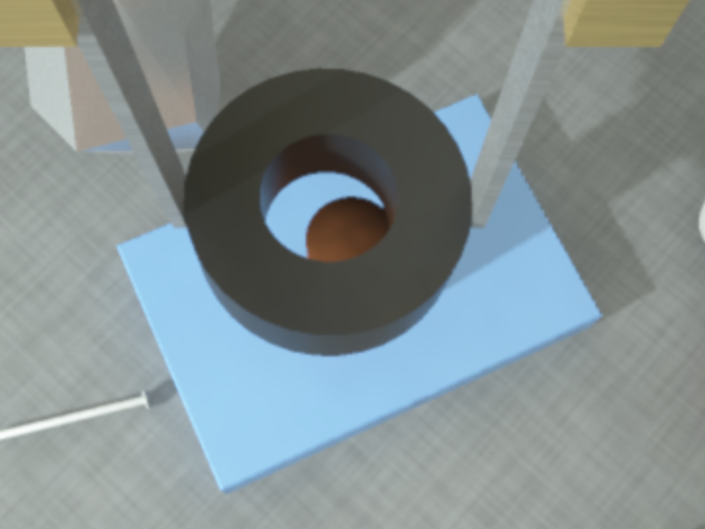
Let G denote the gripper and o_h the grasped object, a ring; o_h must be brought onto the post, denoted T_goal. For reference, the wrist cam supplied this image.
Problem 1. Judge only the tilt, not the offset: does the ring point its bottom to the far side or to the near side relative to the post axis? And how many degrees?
far side, 0.2°
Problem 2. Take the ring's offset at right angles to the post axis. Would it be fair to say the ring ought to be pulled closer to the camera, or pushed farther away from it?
pushed
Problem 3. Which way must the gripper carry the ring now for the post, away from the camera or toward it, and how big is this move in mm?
Away from the camera, 2.9 mm.
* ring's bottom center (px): [327, 230]
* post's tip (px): [351, 239]
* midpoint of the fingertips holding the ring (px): [329, 207]
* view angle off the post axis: 24.2°
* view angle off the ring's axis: 24.7°
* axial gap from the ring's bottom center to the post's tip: 11.9 mm
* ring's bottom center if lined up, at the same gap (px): [352, 219]
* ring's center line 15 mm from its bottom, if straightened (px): [326, 202]
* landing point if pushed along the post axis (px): [328, 249]
